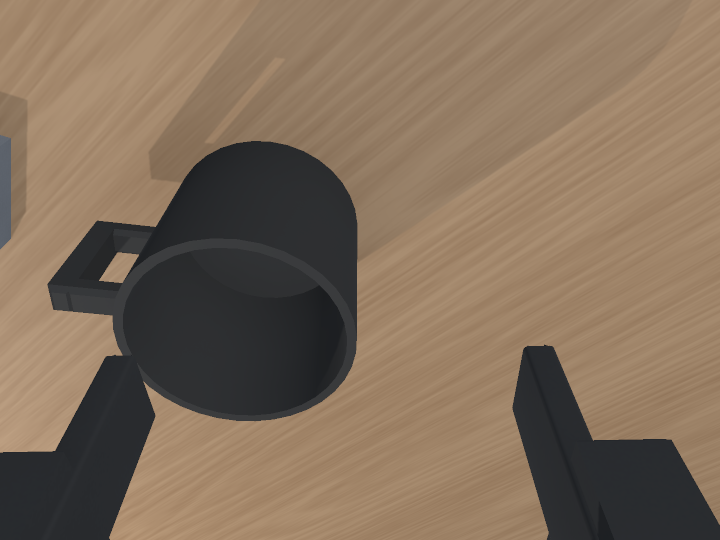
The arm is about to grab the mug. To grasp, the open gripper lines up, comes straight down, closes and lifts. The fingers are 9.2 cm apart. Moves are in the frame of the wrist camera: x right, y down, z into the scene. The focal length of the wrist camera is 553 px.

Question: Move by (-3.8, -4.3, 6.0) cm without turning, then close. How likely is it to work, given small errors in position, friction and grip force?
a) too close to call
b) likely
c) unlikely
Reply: a
